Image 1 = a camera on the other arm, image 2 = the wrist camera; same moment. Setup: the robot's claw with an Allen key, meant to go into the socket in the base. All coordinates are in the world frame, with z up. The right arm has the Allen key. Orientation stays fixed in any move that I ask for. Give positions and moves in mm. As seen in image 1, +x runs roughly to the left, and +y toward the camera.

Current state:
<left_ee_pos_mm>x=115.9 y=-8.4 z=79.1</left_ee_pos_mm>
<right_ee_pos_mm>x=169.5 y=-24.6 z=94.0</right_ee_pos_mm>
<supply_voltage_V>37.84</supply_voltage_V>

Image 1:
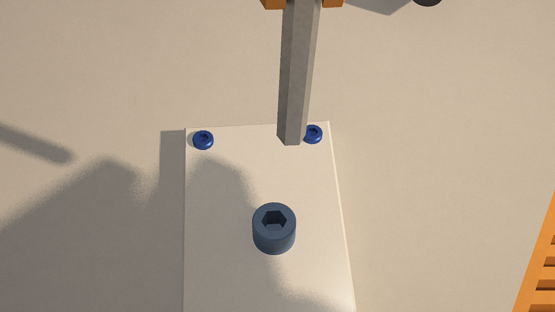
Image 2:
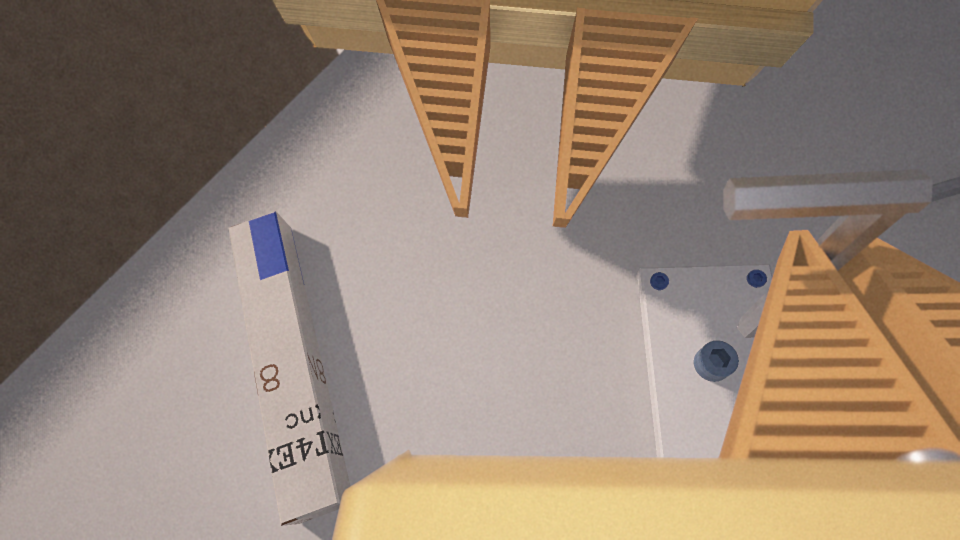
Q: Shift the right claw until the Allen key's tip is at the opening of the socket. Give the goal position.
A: x=172.9 y=-23.9 z=60.3
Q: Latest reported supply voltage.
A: 37.84 V
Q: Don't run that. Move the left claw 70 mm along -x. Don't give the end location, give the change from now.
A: x=-70.0 y=0.0 z=0.0
